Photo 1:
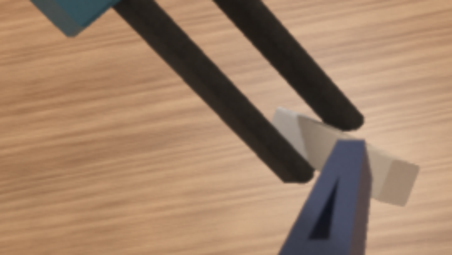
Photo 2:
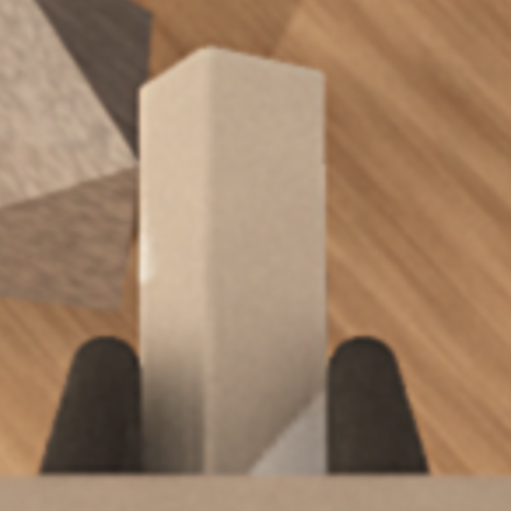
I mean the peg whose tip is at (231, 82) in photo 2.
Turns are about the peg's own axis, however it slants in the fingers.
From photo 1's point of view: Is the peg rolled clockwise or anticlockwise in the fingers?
Anticlockwise
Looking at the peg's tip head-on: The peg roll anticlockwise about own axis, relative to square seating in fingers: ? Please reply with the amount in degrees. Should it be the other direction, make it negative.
31
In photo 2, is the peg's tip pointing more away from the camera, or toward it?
Away
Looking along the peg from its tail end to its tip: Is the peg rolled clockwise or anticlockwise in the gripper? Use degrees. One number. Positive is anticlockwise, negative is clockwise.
-31
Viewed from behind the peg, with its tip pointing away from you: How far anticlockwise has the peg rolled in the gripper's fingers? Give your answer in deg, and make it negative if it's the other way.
-31
